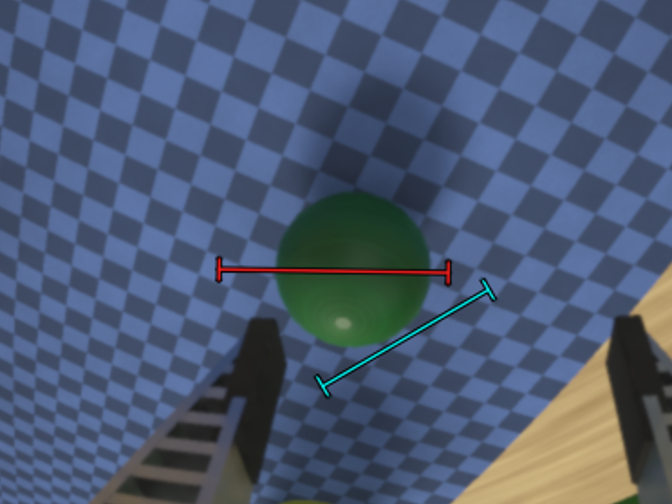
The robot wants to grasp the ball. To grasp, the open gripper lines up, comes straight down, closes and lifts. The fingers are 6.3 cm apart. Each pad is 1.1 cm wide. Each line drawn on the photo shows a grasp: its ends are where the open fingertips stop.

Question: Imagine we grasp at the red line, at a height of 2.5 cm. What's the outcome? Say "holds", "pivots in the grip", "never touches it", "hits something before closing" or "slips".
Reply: holds
